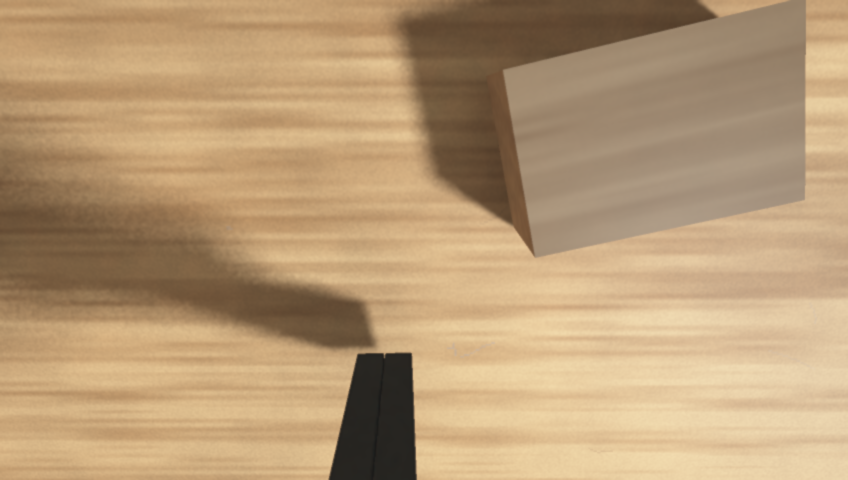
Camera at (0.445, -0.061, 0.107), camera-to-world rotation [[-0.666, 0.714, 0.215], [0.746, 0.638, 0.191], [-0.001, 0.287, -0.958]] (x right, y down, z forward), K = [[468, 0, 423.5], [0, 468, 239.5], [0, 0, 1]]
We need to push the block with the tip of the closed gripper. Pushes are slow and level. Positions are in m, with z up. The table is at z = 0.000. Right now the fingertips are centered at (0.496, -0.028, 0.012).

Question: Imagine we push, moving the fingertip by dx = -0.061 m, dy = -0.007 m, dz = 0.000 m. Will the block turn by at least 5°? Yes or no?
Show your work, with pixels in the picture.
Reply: The push goes from (386, 373) to (556, 152).
In the picture, it goes mostly up.
The center of mass is at (632, 133).
The push's line passes left of the center of mass.
Pushing up, left of the center of mass, turns it clockwise.
Answer: Yes

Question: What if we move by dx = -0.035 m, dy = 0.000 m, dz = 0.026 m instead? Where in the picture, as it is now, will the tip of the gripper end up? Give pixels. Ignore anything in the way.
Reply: (512, 321)

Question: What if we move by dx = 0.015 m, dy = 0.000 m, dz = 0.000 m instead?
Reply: (345, 413)

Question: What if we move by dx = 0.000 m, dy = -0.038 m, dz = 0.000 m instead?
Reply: (251, 269)
